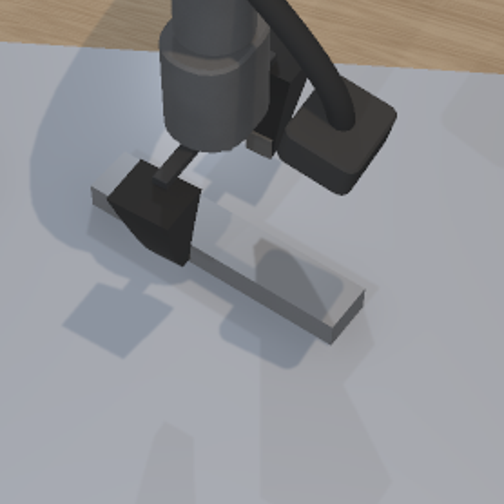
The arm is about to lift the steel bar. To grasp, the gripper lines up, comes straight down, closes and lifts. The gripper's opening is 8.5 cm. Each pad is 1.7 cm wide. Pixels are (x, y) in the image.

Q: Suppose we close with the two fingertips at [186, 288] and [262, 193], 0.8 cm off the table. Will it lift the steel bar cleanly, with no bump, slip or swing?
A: Yes
